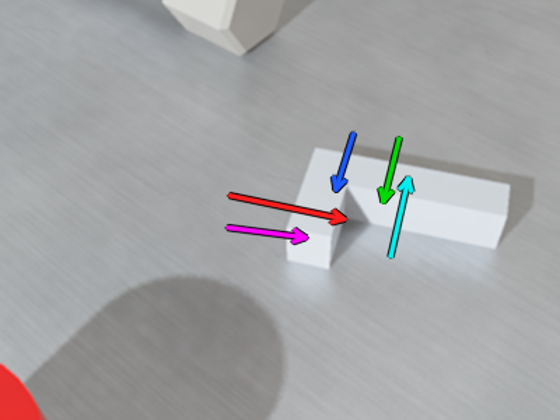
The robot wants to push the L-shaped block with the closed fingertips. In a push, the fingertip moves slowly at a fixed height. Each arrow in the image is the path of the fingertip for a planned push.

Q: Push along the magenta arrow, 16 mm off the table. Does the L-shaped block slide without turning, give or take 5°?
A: No
